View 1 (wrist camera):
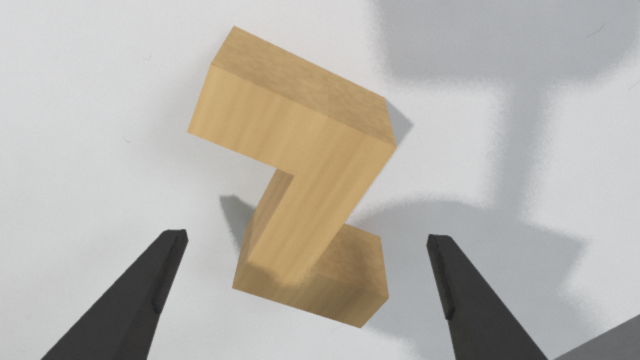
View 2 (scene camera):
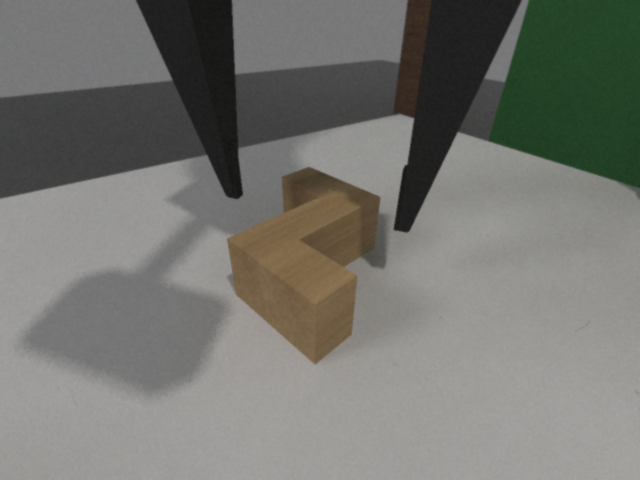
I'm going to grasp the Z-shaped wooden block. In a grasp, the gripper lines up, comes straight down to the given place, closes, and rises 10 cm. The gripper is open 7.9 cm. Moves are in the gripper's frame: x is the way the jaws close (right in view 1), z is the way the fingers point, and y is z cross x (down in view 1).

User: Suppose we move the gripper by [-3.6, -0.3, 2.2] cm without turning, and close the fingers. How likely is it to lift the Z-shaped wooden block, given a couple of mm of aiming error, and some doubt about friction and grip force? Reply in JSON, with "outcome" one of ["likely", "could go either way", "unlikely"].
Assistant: {"outcome": "unlikely"}

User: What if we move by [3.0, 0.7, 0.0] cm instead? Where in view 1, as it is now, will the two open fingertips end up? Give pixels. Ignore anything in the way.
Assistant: [279, 252] and [511, 256]

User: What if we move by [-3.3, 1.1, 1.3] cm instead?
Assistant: [113, 228] and [325, 233]

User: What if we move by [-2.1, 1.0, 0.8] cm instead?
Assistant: [141, 238] and [360, 243]

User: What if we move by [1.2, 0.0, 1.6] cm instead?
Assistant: [233, 204] and [452, 209]
